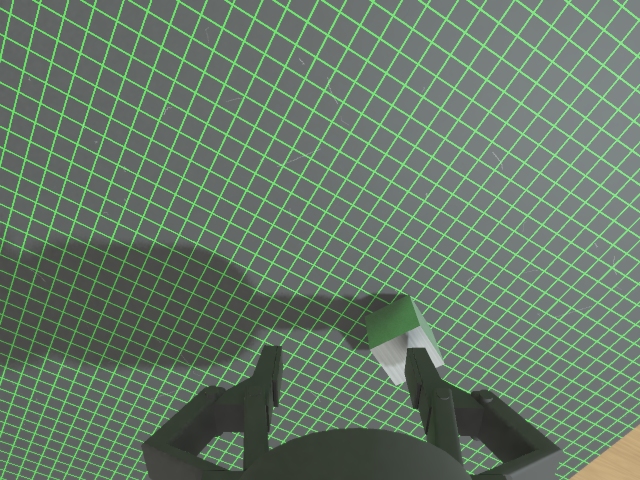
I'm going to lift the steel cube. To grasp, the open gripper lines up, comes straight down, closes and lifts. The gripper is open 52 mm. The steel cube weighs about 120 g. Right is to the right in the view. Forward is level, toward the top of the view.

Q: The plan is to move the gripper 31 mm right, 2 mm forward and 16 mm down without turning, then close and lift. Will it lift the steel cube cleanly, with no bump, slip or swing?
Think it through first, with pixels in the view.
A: Open fingertips: (353, 331) and (467, 333)
Their height above the table: 16 mm
Way in: clear.
The fingers overlap it by 8 mm from their tips.
Width at the pads: 30 mm
Once gripped, the pads press on it about 15° from head-on.
Weight: about 120 g
Center of mass: (402, 339), 7 mm horizontally from the middle of where it's gripped
The pads can hold that.
Answer: Yes
